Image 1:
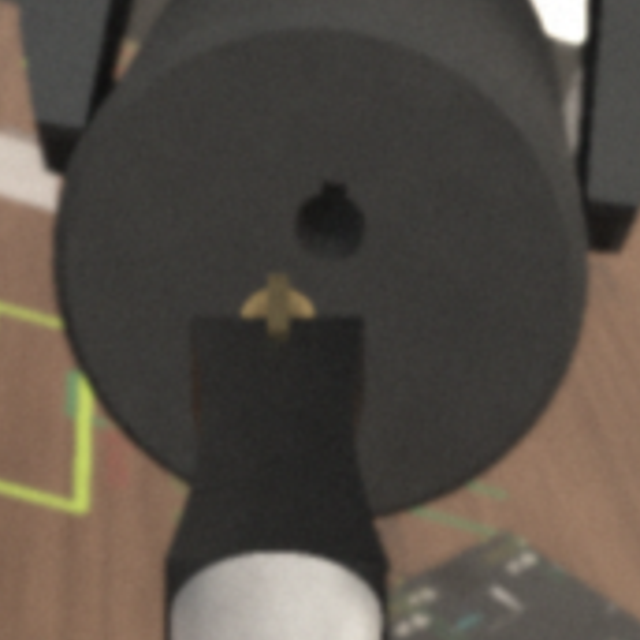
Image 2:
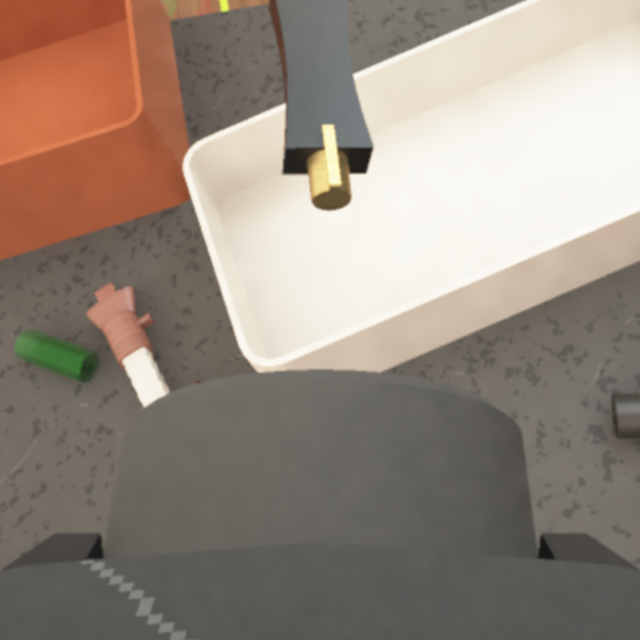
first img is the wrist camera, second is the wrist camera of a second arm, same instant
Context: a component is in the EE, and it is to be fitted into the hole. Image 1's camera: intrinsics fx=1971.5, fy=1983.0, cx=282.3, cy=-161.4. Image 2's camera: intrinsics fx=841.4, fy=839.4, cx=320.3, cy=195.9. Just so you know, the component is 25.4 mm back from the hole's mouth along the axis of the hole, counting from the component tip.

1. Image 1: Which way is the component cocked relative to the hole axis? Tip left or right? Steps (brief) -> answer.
Tip at (278, 322)
30 mm back along its center line: (276, 574)
If it were straight, that would be at (220, 564)
The difference has a component of 56.3 px right
At about 20.68 px/mm, that's 56.3 / 20.68 = 2.7 mm
Its tail end leans asin(2.7 / 30) = 5° that way, so its tip points left
So: left
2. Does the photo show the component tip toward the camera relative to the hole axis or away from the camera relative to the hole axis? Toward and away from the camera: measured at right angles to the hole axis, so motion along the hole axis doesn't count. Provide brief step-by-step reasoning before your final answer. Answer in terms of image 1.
Image 1: tip at (278, 322), hole at (329, 227)
Image 2: tip at (331, 200), hole at (314, 423)
Let g be the gap along the axis, d the offset away from image 1's camera, and s the offset to the right in image 1
s ≈ -2.1 mm
In image 1 it looks 6.4 mm out along the axis: 0.34 g + 0.94 d + 0.02 s = 6.4
In image 2 it looks 25.0 mm out along the axis: 0.95 g - 0.3 d - 0.03 s = 25.0
Solving: g = 25.5 mm, d = -2.4 mm
So: toward
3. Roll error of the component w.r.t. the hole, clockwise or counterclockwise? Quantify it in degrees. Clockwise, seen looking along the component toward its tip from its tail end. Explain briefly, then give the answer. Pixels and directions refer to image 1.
Across its tip, its midline runs from (240, 322) to (315, 322)
Matched to the hole, that would run from (240, 318) to (315, 326)
So it's rolled about 6° counterclockwise
So: counterclockwise, 6°
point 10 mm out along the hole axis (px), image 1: (320, 275)
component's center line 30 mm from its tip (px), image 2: (310, 14)
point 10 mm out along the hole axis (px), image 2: (315, 332)
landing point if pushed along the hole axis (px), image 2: (333, 415)
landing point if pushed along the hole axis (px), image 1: (308, 192)
